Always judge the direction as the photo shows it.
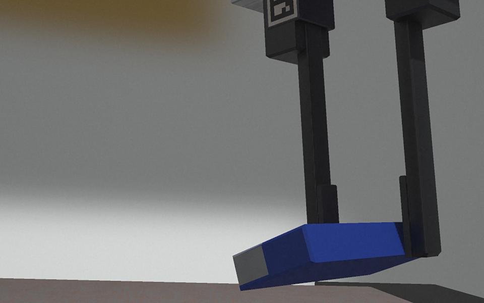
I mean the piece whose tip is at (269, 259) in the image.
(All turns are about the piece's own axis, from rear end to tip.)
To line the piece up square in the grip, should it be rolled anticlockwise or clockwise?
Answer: clockwise
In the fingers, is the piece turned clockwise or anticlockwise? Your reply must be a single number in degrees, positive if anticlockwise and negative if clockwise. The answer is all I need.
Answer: 16
